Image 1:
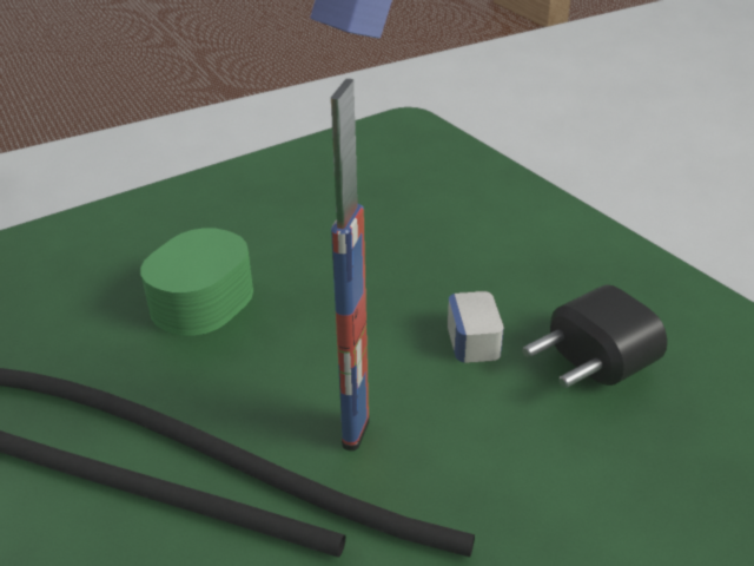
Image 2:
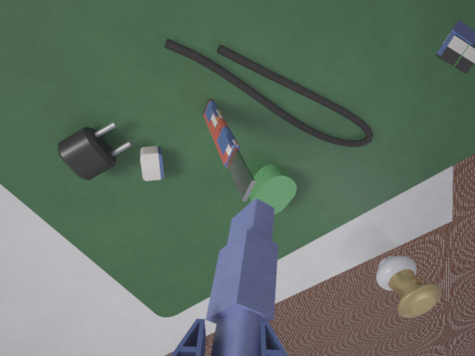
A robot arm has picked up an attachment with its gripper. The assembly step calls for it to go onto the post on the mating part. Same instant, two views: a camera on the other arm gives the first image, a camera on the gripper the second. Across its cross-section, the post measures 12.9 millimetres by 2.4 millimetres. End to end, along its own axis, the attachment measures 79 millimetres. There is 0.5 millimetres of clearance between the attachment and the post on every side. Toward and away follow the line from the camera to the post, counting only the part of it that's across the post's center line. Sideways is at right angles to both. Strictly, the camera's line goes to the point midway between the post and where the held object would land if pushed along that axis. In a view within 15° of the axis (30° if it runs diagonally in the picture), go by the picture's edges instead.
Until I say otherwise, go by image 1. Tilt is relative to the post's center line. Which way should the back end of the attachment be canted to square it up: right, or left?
It should be canted left.
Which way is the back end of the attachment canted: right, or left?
It's canted right.
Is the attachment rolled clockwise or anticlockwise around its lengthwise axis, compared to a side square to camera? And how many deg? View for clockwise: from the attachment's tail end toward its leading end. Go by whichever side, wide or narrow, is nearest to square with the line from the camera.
Clockwise, 23°
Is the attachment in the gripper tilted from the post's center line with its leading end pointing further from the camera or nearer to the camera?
Nearer
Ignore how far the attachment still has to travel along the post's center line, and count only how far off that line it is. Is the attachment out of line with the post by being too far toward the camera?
No
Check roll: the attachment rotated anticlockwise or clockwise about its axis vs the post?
Clockwise
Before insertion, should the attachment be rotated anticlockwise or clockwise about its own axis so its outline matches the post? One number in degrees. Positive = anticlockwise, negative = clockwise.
+8
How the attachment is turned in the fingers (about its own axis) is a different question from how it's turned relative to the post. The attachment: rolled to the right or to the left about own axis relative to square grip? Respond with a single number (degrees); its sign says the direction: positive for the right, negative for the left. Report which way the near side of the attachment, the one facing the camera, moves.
-31
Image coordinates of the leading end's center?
[346, 29]
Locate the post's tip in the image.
[342, 88]
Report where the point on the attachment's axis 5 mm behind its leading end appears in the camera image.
[352, 8]
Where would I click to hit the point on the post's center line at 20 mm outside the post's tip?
[339, 9]
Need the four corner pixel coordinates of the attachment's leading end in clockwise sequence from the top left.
[308, 18], [343, 25], [380, 39], [348, 33]
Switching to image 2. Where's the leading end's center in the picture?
[252, 213]
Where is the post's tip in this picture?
[248, 191]
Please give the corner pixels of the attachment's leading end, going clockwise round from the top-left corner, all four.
[231, 219], [256, 197], [275, 207], [249, 228]
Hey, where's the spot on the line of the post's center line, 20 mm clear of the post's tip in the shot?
[260, 214]
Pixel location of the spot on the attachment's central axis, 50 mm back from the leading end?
[238, 318]
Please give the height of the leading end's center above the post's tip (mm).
13.8 mm
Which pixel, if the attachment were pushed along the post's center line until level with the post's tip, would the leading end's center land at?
[245, 197]
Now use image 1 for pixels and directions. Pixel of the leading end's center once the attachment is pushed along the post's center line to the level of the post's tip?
[348, 82]
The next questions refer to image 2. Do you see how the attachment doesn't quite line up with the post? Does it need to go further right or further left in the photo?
It needs to go further right.
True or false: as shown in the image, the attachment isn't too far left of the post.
False
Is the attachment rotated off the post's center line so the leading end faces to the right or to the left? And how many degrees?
Right, 25°
